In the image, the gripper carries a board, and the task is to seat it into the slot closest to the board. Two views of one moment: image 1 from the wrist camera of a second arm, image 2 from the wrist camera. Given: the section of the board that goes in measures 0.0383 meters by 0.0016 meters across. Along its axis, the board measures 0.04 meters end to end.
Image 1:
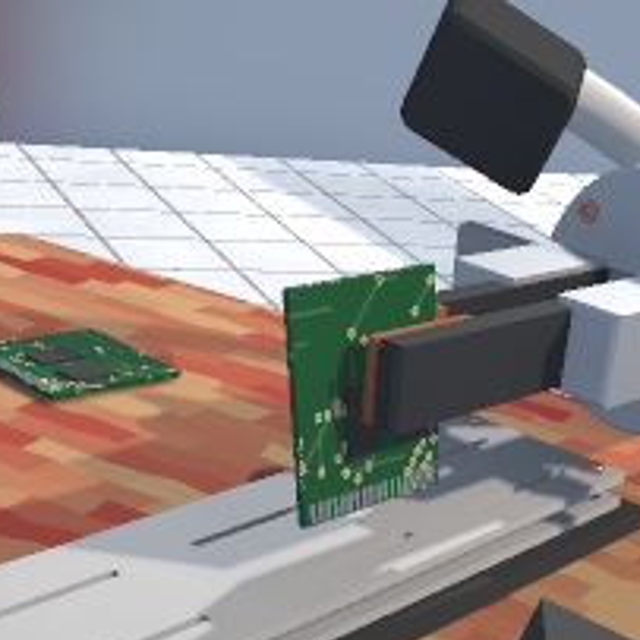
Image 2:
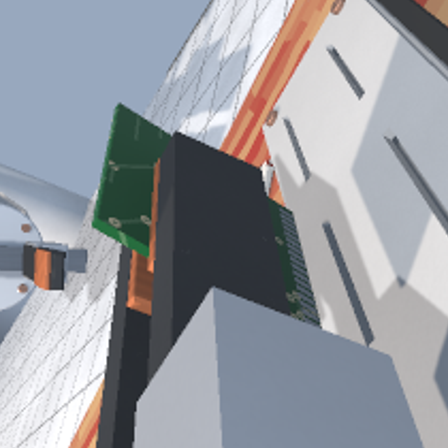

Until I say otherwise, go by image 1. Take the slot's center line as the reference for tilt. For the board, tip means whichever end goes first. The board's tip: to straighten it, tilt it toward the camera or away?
Away, by 5.7°.

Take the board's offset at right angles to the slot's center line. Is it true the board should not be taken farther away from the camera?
Yes

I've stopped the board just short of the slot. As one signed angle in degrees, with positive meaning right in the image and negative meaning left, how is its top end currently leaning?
-6.8°

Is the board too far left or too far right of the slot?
right
